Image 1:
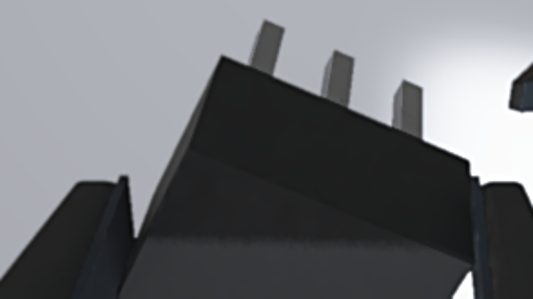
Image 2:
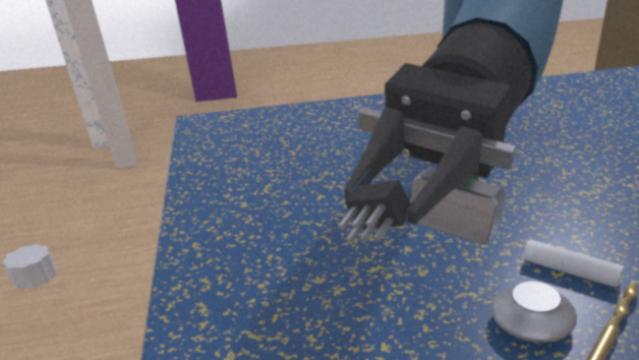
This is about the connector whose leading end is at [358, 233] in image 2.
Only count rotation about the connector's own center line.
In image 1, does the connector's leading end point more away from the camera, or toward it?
Away

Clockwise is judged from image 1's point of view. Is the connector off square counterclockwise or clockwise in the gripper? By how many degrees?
26° clockwise

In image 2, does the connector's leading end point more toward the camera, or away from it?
Toward

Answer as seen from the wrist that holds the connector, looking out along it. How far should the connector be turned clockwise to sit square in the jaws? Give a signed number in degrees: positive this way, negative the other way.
-26
